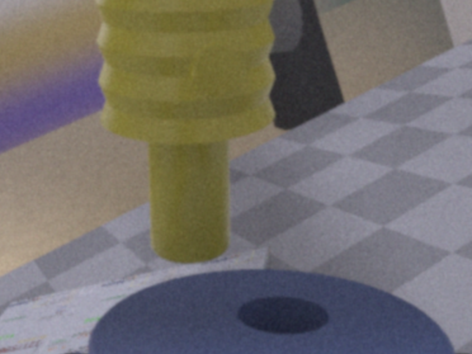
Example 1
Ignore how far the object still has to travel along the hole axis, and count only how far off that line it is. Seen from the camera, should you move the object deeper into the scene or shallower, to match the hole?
Shallower
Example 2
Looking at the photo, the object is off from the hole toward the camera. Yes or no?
No
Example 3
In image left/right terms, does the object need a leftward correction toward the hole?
No
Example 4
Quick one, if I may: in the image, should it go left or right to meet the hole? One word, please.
right
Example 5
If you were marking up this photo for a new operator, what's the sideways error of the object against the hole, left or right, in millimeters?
Left, 10.8 mm
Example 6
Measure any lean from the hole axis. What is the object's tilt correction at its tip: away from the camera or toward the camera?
The tip needs 10° toward the camera.
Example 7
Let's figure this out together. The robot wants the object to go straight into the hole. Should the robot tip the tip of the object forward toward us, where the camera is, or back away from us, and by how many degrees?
Forward toward us, 10 degrees.
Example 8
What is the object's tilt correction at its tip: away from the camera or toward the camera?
The tip needs 10° toward the camera.
